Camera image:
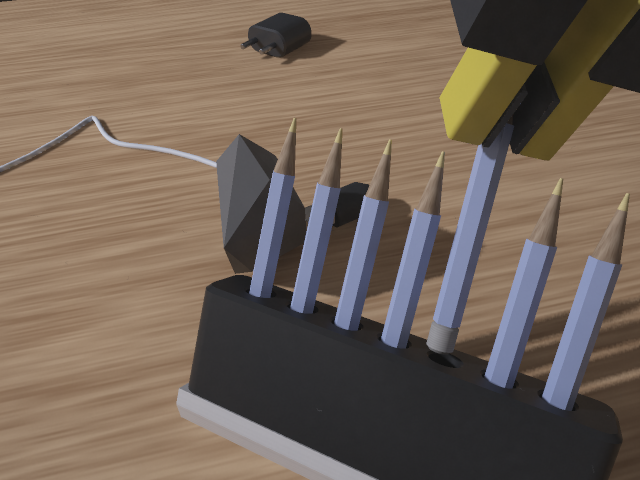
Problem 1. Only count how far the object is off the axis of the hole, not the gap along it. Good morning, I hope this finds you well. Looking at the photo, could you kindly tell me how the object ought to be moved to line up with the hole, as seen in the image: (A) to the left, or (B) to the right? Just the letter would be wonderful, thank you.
B
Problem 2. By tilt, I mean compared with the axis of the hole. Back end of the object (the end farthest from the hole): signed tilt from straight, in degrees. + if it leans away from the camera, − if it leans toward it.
2.7°
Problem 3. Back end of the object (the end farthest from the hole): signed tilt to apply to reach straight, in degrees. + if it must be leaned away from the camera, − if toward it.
-2.7°
